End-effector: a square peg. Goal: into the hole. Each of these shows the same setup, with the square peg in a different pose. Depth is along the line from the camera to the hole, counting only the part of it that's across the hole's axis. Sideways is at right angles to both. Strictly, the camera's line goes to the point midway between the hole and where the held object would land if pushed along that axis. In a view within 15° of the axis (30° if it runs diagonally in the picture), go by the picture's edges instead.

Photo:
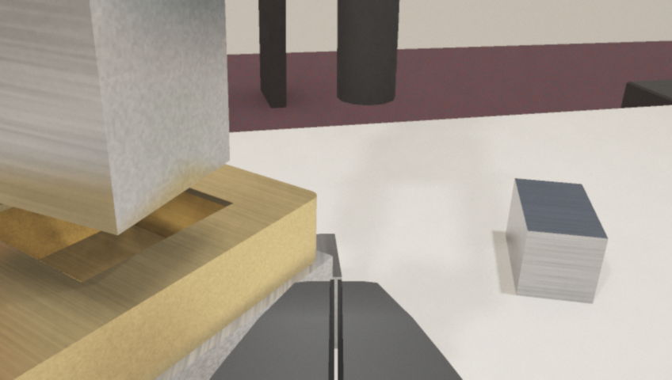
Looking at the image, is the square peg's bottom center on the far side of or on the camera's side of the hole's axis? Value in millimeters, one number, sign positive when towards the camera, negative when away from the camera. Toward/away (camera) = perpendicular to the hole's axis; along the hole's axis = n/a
2.1
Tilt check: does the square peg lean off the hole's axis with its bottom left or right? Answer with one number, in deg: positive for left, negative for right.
1
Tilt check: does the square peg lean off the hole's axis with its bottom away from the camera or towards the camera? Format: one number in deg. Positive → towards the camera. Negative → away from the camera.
-1
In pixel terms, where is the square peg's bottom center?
[104, 174]
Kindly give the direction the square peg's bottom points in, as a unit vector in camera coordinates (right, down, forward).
[-0.04, 0.90, 0.43]

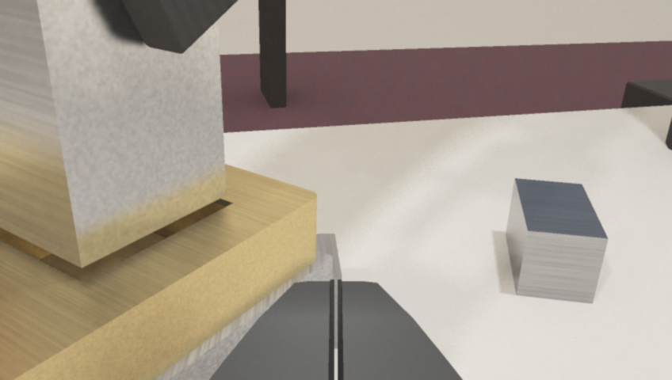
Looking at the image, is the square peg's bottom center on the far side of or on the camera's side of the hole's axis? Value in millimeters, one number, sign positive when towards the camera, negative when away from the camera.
0.1
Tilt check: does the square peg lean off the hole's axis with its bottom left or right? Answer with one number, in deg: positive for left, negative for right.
0
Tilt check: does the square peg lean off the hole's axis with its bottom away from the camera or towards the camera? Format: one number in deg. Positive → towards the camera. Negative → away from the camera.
0
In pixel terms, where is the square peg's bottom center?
[101, 202]
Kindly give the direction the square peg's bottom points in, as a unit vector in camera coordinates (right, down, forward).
[-0.03, 0.91, 0.42]

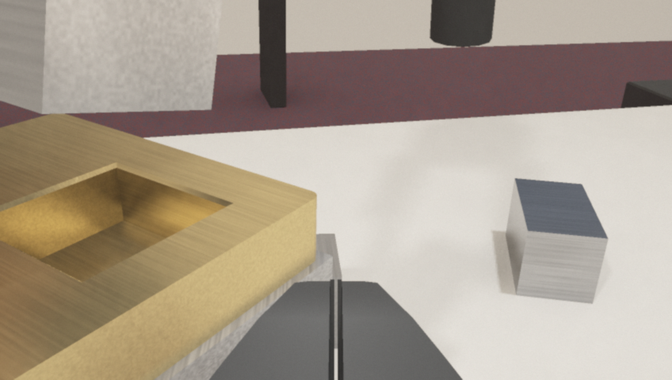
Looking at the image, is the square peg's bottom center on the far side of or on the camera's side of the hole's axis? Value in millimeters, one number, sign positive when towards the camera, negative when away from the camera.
1.1
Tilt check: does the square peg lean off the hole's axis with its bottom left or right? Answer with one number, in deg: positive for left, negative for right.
11
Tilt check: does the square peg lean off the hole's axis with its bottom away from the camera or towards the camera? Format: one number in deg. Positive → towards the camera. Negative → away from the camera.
7
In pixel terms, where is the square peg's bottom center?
[73, 93]
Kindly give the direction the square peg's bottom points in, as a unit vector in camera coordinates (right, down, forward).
[-0.15, 0.96, 0.24]

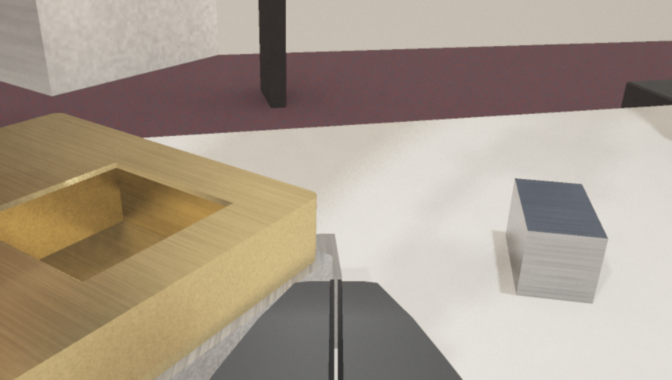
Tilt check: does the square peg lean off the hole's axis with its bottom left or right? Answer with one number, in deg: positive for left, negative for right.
0
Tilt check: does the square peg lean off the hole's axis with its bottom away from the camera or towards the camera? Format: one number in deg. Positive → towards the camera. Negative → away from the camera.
0
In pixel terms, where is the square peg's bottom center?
[79, 57]
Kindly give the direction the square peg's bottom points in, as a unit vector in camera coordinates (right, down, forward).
[-0.03, 0.91, 0.42]

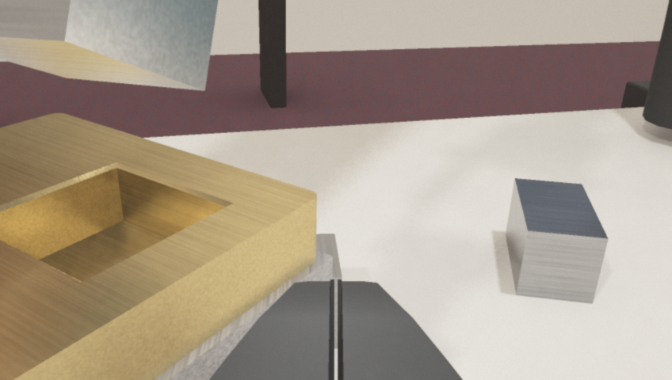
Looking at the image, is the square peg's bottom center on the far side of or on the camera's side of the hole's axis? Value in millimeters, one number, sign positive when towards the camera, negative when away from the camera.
2.6
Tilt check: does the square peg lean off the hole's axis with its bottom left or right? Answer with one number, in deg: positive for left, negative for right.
16
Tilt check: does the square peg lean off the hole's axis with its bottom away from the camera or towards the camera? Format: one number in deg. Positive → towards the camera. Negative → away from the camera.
20
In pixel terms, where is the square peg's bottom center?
[65, 63]
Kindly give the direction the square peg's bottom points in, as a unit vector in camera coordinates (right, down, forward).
[-0.15, 0.99, 0.00]

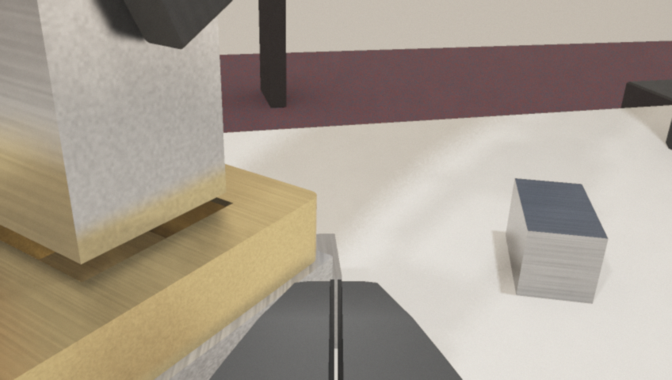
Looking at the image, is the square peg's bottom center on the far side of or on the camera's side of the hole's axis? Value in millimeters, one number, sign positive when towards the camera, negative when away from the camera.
0.0
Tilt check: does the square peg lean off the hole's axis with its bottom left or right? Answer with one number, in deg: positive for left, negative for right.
0
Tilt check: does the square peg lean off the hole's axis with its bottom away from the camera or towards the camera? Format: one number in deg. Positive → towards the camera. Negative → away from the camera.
0
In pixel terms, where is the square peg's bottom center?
[100, 199]
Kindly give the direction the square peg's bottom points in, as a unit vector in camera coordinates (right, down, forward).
[-0.03, 0.91, 0.42]

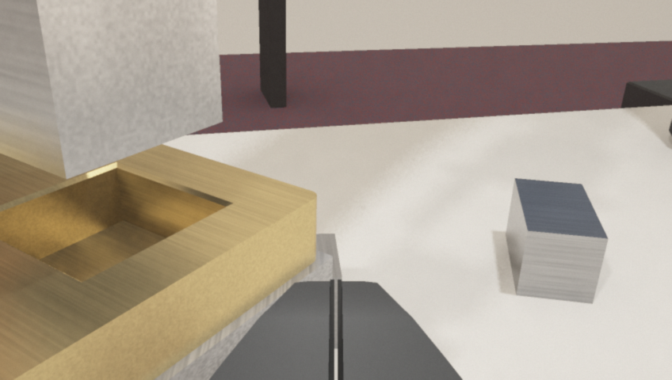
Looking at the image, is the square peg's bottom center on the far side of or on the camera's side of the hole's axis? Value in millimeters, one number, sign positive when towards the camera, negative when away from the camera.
0.0
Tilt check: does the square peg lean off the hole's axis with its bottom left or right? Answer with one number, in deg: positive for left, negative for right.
0
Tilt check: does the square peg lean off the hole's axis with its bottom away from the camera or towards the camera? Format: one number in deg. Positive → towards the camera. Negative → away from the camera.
0
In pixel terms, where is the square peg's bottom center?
[90, 126]
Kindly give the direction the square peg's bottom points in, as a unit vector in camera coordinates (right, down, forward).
[-0.03, 0.91, 0.42]
